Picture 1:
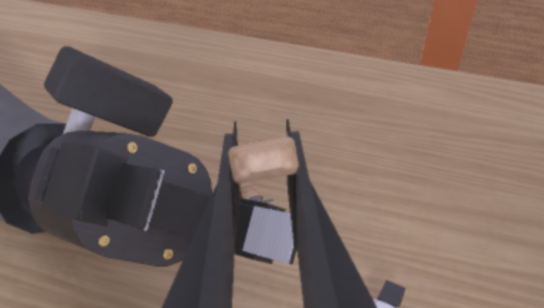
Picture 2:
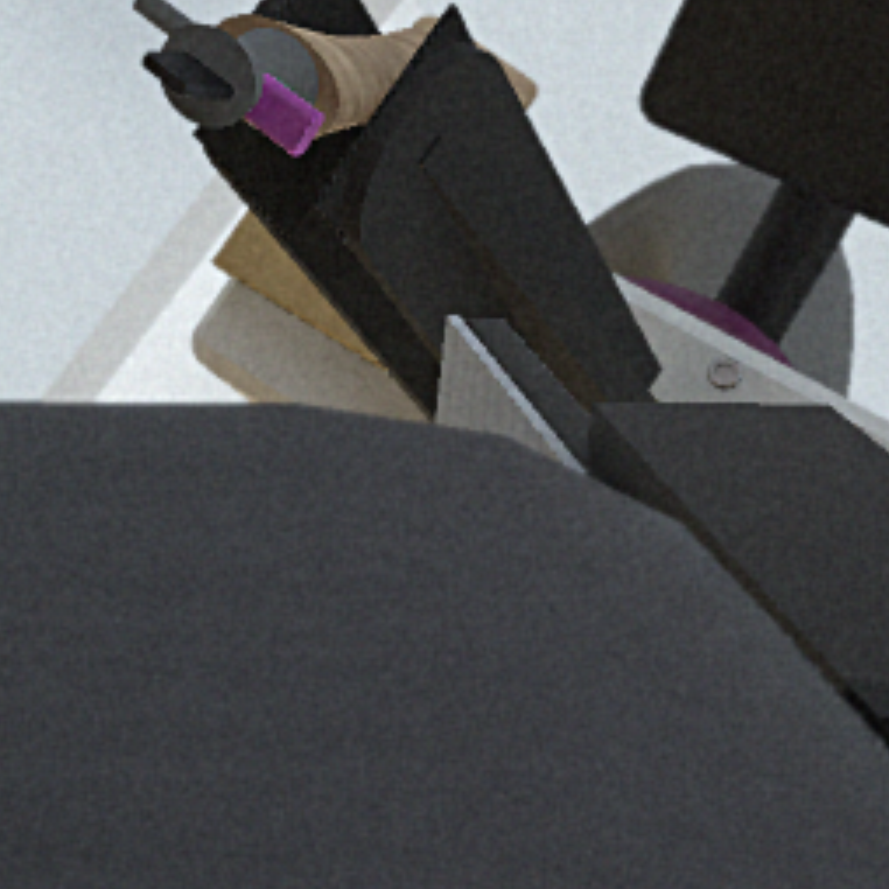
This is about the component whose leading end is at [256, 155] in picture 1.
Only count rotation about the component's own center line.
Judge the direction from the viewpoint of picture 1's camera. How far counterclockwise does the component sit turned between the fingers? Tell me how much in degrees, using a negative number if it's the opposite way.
8.6
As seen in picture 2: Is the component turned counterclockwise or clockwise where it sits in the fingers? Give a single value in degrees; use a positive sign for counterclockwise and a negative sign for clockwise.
-8.6
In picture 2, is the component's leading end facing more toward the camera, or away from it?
Toward
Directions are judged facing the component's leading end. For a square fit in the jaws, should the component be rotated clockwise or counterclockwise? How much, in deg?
8.6 deg counterclockwise
